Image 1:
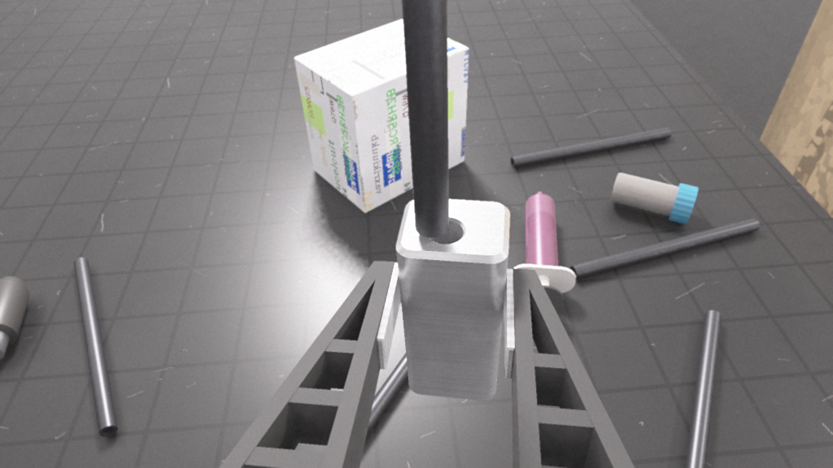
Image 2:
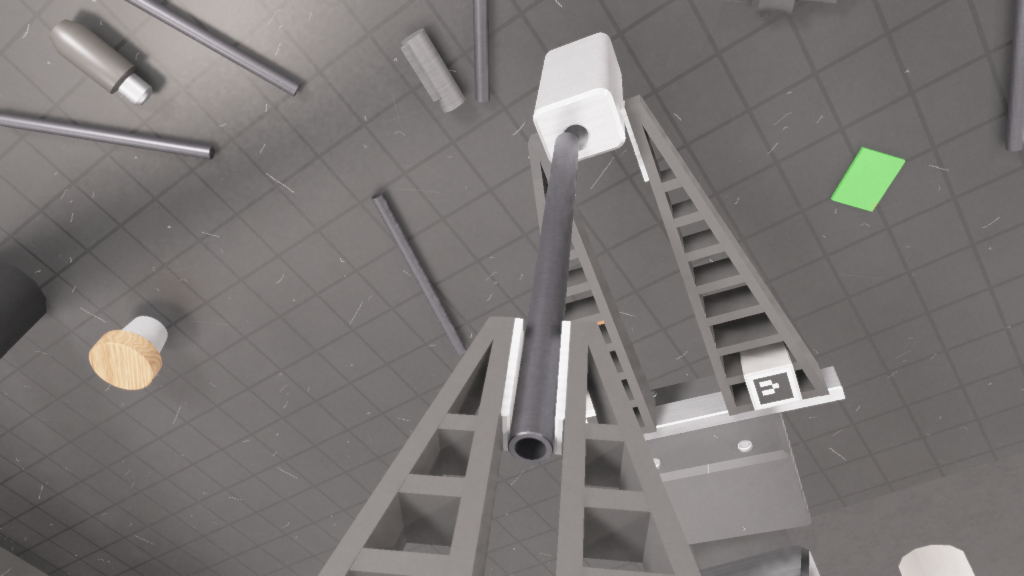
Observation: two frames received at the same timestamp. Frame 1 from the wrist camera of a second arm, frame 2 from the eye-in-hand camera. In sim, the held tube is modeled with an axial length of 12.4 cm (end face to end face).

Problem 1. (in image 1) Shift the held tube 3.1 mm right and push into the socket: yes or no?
Yes. It's already straight, so go ahead.
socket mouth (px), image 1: [445, 230]
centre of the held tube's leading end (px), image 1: [432, 226]
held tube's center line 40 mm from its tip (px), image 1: [426, 56]
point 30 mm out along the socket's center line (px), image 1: [444, 113]
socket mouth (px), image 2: [575, 137]
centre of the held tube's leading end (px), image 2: [566, 144]
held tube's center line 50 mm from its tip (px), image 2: [557, 225]
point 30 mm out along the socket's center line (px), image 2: [572, 183]
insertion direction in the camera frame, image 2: [0.10, -0.59, 0.80]
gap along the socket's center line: 1.4 mm
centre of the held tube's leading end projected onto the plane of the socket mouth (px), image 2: [567, 142]
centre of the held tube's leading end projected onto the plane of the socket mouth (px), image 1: [432, 230]
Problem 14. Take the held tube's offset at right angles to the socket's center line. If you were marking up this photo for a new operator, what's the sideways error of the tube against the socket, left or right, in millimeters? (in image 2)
Left, 2.6 mm
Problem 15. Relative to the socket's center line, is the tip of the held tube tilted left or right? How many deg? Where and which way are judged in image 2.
right, 1°
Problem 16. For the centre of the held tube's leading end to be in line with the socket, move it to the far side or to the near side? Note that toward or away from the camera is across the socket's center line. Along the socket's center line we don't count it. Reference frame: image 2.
near side
